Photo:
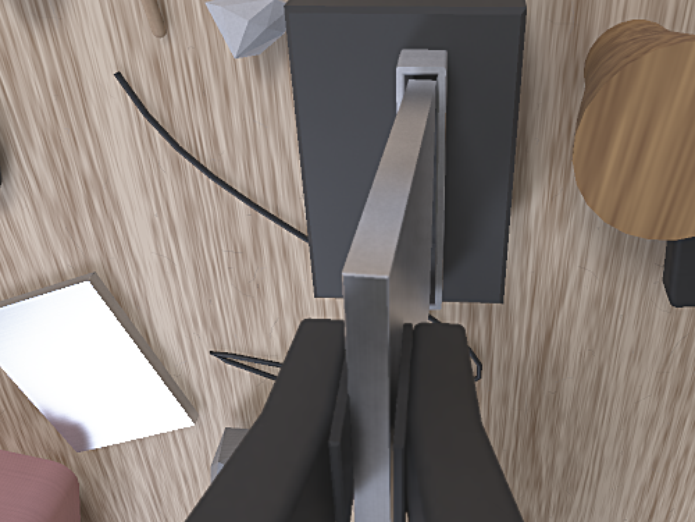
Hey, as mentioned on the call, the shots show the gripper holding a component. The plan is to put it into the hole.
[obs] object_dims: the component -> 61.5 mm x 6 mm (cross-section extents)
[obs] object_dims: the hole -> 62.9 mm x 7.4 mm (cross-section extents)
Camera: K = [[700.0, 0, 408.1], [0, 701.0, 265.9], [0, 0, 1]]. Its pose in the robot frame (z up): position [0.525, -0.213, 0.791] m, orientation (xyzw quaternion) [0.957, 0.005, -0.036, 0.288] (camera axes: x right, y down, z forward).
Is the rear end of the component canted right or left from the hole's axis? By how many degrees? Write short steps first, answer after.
Leading end at [420, 204]
50 mm back along its center line: [394, 330]
If it were straight, that would be at [404, 334]
The difference has a component of 10.8 px left
At about 5.45 px/mm, that's 10.8 / 5.45 = 2.0 mm
Its rear end leans asin(2.0 / 50) = 2° that way, so its leading end points right
So: Left, 2 degrees
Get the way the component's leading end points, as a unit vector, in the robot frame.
[0.04, -0.02, -1.00]
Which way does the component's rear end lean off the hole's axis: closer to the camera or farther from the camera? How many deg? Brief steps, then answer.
If it were straight, the component would be seen about 29° from end-on
It's seen about 28° from end-on
Its rear end leans 29 - 28 = 1° closer to the camera, so its leading end points farther from the camera
So: Closer, 1 degree
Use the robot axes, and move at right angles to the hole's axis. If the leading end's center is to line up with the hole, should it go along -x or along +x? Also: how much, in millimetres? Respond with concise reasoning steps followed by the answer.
Move right ≈ 0.1 mm, along [0.99, -0.11, 0.00]
Move farther from the camera ≈ 0.4 mm, along [-0.11, -0.99, 0.00]
x: 0.1 × 0.99 + 0.4 × -0.11 = 0.1 mm
So: +x, 0.1 mm
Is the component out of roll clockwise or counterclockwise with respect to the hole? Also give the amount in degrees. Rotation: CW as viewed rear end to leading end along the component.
Clockwise, 1 degree
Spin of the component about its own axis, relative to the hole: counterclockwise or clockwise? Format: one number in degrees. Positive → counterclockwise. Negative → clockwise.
-1
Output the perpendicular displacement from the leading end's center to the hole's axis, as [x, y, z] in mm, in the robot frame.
[0.0, -0.4, 0.0]
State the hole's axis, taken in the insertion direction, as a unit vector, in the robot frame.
[0.00, 0.00, -1.00]
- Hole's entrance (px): [420, 200]
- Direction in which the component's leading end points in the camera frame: [0.11, -0.53, 0.84]
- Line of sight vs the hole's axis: 28 degrees
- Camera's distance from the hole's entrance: 17.3 cm
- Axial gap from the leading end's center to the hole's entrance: 2.6 mm
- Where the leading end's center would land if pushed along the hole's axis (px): [420, 199]
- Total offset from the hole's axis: 0.4 mm
